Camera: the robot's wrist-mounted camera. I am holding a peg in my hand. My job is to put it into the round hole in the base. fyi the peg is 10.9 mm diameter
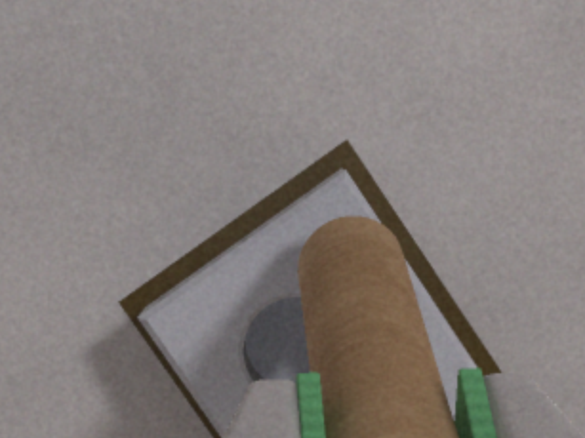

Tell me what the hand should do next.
Tilt the peg's rear end 14° toward the top of the picture, pivoting on its tip. Move the peg 5 mm left and 9 mm toward the bottom of the picture. Then slide it straight in.
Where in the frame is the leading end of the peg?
(350, 267)
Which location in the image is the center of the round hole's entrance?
(296, 350)
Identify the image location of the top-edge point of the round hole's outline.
(297, 297)
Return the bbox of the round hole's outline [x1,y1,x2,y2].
[243, 297, 348, 402]
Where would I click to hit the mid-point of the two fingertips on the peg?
(386, 418)
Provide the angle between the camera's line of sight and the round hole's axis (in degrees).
7
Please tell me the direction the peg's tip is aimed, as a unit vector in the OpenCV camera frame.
[0.04, -0.47, 0.88]
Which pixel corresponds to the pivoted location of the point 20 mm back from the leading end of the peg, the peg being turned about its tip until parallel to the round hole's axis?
(360, 282)
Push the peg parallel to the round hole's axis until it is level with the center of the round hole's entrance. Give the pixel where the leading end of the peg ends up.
(348, 263)
